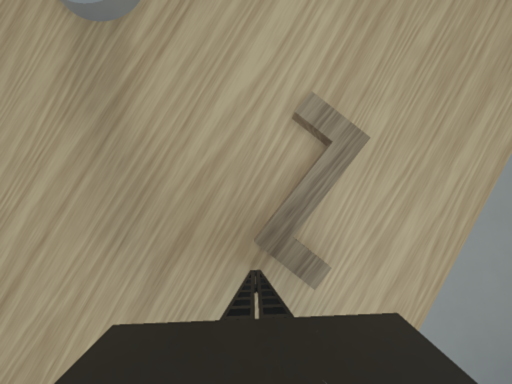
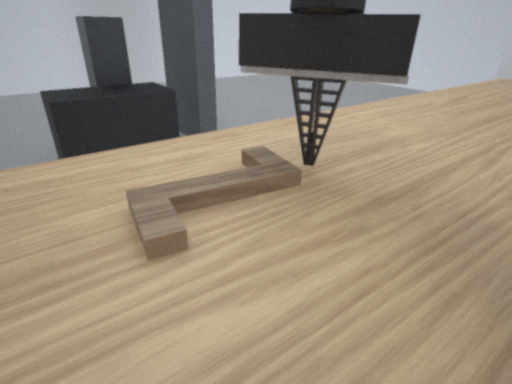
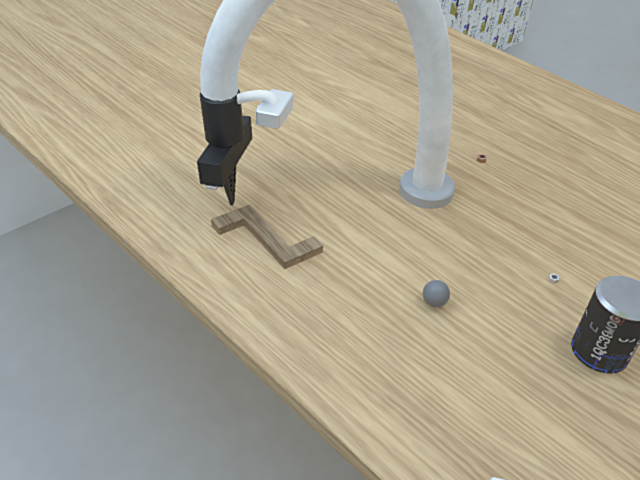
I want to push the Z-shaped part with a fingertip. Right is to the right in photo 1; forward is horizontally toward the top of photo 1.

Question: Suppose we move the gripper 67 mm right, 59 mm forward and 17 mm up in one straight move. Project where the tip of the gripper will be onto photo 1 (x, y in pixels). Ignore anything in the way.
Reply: [336, 207]

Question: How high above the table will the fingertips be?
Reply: 25 mm

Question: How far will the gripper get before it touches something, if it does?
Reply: About 18 mm
